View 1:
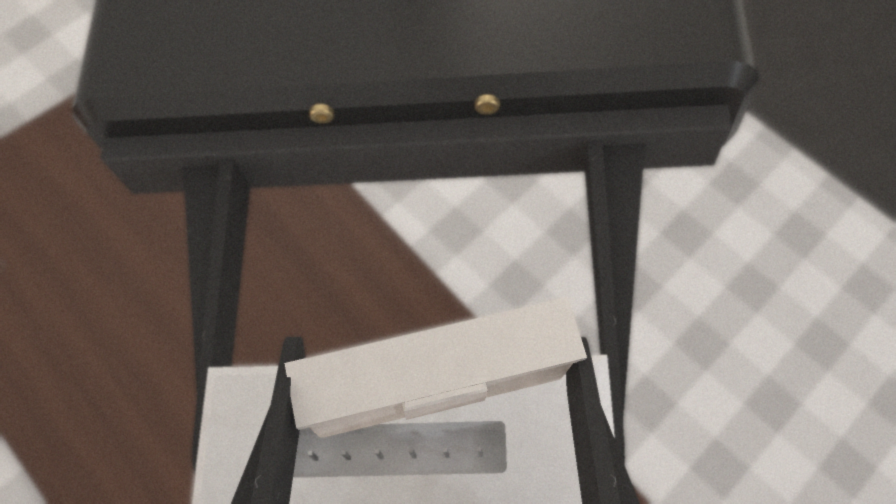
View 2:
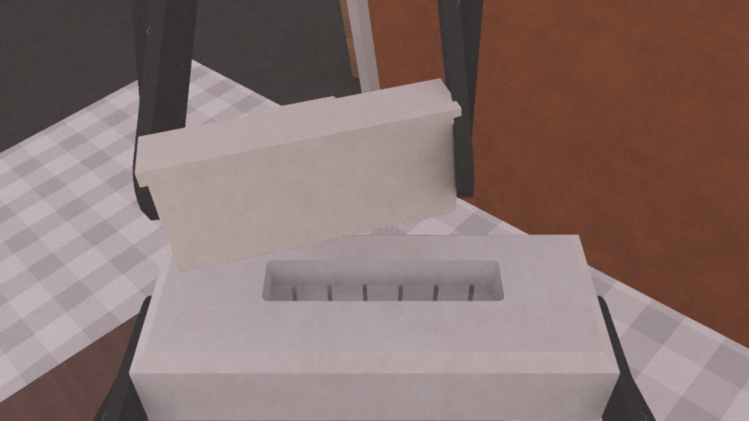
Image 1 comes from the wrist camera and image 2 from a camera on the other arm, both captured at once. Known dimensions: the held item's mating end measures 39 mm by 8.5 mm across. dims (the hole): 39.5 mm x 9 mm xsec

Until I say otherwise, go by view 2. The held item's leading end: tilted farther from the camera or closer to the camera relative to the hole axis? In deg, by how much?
7 degrees closer
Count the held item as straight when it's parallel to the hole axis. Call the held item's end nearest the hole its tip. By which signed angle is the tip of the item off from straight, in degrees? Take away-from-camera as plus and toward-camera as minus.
-7°
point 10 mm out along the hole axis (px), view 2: [383, 237]
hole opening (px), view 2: [382, 279]
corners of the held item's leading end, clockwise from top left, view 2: [178, 236], [440, 180], [458, 213], [178, 274]
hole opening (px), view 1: [392, 449]
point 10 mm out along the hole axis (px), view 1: [383, 436]
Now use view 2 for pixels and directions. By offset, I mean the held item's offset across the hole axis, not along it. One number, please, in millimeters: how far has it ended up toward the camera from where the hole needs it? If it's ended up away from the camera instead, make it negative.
+6 mm
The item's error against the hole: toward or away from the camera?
Toward
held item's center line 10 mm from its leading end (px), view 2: [305, 165]
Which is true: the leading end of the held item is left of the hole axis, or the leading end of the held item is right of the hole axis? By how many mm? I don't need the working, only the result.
10 mm left
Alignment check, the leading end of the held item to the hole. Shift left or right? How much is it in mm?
10 mm right
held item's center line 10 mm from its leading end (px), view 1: [436, 369]
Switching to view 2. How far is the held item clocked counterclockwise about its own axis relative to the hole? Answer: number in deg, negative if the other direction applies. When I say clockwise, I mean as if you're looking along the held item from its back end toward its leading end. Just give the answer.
+13
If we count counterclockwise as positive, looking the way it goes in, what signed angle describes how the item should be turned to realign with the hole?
-13°
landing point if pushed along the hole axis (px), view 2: [323, 309]
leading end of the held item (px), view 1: [436, 382]
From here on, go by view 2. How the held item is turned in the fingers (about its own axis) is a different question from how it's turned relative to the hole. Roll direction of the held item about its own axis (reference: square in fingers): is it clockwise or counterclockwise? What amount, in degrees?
14 degrees counterclockwise
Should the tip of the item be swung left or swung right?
It should be swung left.
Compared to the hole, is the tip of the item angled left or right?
Right.
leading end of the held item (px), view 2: [316, 224]
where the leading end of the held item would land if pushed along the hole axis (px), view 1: [447, 412]
